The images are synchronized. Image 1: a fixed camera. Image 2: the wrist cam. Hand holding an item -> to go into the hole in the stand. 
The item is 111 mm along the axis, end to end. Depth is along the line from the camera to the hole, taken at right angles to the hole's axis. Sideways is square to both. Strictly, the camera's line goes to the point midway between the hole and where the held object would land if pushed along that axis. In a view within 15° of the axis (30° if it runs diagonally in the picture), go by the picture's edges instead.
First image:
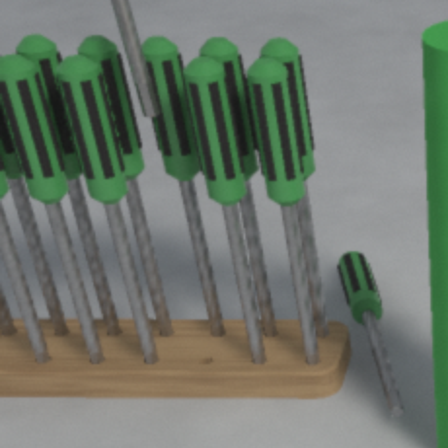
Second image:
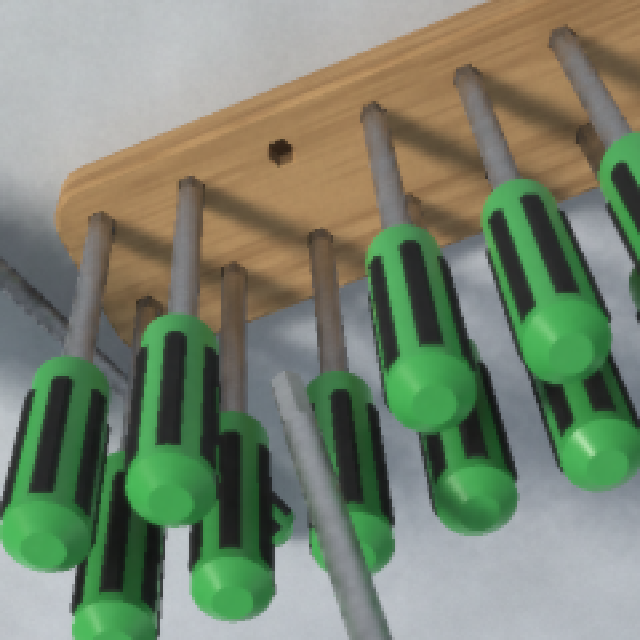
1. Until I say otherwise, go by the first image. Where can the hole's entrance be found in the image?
(205, 360)

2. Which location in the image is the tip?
(151, 115)

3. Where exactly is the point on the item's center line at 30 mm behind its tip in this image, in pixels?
(123, 11)

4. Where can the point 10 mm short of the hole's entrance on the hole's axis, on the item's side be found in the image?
(200, 335)

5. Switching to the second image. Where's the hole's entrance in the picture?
(281, 153)

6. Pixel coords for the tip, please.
(286, 383)

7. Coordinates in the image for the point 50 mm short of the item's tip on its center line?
(368, 633)

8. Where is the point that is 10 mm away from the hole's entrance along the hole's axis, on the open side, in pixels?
(282, 173)

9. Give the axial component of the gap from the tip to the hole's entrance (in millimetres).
88.8 mm

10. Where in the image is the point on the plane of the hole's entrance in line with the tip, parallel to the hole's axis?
(273, 147)

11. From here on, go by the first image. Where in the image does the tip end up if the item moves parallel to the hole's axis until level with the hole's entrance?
(207, 362)

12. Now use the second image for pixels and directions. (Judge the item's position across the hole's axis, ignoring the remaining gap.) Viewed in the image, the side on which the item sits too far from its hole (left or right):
Left

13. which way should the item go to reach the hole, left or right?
right

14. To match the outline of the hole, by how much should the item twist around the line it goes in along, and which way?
Clockwise, 13°.

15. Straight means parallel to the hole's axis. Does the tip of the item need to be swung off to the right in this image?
Yes.

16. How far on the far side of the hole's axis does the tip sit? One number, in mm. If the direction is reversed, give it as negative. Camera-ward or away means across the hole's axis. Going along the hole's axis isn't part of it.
-1.1

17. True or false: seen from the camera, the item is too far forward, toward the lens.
True
